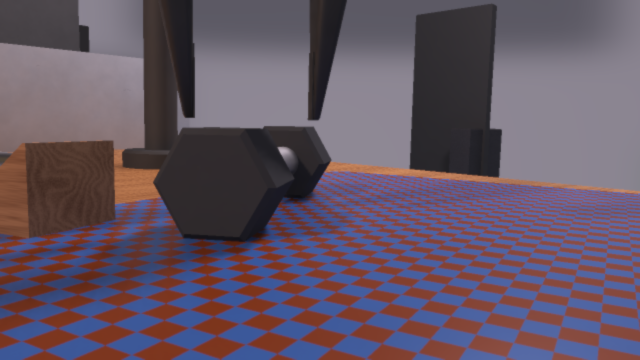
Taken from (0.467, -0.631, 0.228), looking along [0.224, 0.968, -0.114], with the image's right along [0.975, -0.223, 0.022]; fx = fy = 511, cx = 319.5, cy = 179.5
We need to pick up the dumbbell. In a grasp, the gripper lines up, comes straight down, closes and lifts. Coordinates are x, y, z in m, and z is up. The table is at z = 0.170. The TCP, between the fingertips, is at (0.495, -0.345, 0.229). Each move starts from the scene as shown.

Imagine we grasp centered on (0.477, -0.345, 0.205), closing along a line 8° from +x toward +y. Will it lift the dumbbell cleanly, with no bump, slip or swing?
No

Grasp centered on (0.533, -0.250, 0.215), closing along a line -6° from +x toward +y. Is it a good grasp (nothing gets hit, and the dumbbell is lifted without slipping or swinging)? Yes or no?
No

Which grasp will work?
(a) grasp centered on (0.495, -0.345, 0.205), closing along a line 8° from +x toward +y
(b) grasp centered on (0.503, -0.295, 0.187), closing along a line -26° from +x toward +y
(b)

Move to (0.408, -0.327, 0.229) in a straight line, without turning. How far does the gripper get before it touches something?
All the way
